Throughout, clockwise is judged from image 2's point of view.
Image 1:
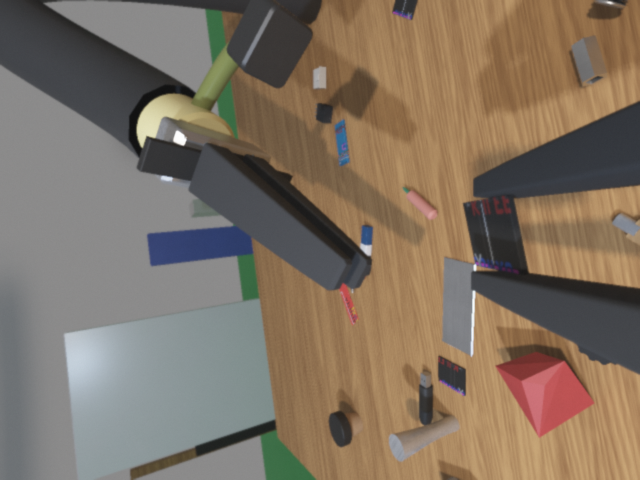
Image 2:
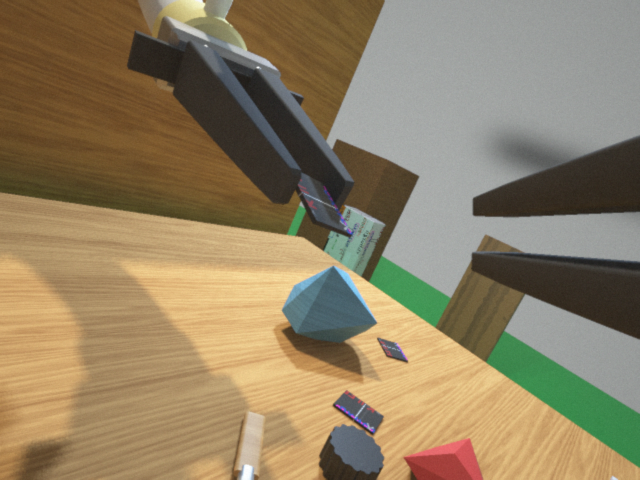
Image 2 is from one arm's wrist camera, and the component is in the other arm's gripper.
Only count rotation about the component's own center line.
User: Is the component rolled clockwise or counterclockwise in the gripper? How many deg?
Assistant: clockwise, 13°

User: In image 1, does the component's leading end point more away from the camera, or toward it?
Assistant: away

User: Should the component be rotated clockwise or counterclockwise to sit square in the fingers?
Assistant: counterclockwise
